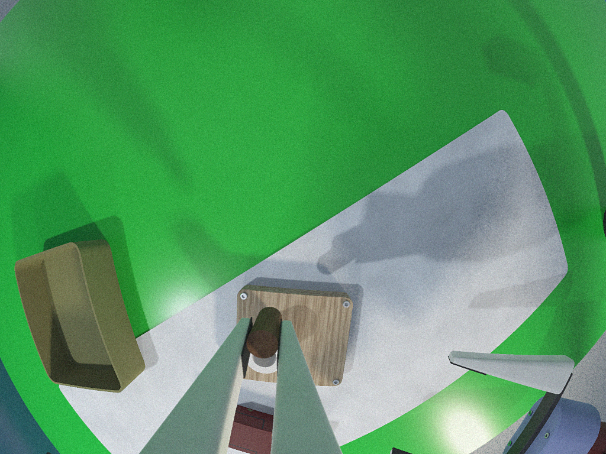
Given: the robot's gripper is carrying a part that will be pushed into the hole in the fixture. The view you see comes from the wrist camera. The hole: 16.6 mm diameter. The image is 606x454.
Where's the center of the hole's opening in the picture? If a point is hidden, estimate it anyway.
(264, 357)
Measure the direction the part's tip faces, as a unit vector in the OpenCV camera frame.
[-0.02, 0.01, 1.00]
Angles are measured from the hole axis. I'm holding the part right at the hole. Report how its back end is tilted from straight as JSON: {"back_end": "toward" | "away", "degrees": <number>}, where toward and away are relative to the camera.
{"back_end": "toward", "degrees": 2}
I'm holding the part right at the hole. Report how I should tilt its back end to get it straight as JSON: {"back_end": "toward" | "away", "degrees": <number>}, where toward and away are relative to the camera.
{"back_end": "away", "degrees": 2}
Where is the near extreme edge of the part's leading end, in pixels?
(273, 307)
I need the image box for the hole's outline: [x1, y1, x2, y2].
[252, 346, 276, 367]
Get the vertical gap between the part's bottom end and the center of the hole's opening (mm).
6.4
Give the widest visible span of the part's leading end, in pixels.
25
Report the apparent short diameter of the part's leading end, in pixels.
23
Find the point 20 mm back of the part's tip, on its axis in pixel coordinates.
(266, 329)
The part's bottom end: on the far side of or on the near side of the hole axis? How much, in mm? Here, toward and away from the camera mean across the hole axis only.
31.4 mm to the near side
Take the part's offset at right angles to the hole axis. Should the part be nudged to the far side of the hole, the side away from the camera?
Yes
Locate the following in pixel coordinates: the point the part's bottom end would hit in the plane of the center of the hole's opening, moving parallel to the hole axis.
(271, 314)
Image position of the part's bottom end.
(269, 318)
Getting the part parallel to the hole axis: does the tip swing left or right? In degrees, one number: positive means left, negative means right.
-1
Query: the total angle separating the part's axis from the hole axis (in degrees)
2
